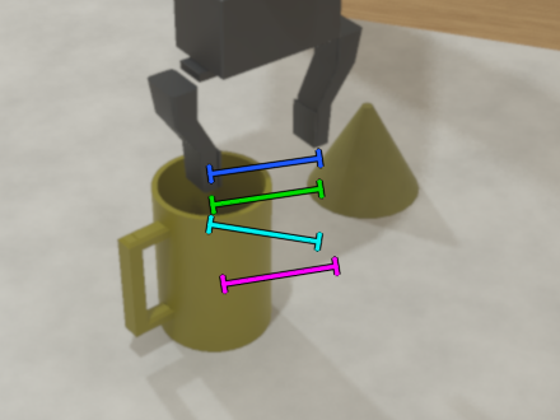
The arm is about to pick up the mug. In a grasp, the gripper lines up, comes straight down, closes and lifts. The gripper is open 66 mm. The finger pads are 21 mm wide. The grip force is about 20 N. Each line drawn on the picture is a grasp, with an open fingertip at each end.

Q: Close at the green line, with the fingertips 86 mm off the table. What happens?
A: It's held firmly, and lifts cleanly.
